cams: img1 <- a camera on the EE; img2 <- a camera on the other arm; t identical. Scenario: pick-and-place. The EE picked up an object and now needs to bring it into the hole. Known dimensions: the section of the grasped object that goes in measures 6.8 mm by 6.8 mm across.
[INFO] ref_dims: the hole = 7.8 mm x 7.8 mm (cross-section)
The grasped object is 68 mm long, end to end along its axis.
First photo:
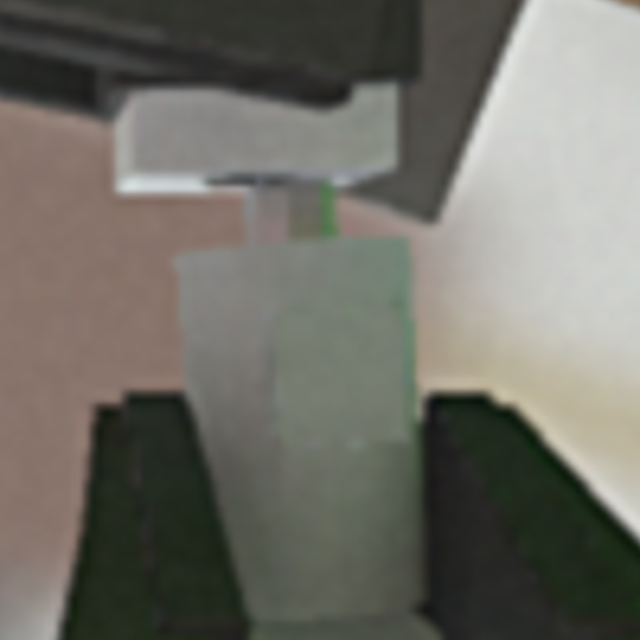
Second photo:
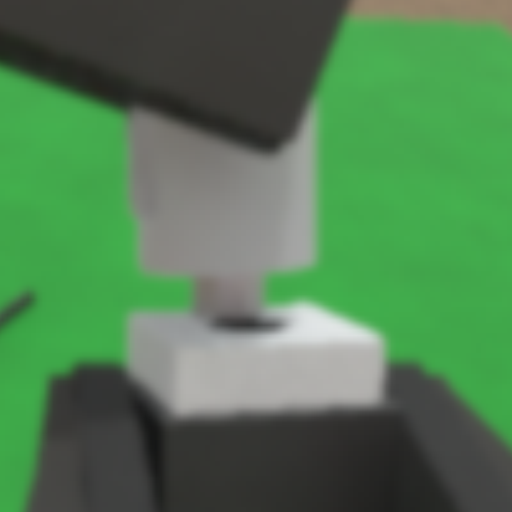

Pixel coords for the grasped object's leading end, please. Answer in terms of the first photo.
[288, 185]
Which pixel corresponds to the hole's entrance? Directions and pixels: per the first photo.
[246, 180]
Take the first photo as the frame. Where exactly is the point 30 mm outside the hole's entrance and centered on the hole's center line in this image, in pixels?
[250, 545]
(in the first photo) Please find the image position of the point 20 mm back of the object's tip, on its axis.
[302, 431]
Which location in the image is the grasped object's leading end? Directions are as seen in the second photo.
[227, 315]
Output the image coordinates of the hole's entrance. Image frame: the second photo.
[248, 325]
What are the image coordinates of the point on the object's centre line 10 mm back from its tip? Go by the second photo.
[225, 214]
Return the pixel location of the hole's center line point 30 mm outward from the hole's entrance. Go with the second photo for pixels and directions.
[257, 3]
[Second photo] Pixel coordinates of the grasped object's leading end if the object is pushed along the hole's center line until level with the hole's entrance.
[227, 320]
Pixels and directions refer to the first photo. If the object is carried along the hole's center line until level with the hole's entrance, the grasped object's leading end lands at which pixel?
[288, 178]
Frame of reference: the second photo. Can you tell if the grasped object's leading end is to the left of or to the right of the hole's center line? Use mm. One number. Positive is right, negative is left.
-2.1
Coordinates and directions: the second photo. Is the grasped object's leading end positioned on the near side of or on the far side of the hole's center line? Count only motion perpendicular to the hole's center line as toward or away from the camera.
far side
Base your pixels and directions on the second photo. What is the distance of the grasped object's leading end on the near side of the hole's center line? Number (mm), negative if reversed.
-2.7
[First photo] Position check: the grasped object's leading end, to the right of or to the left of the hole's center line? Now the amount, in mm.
right, 3.4 mm
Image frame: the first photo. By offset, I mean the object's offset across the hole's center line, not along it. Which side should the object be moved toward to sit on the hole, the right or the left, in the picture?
left
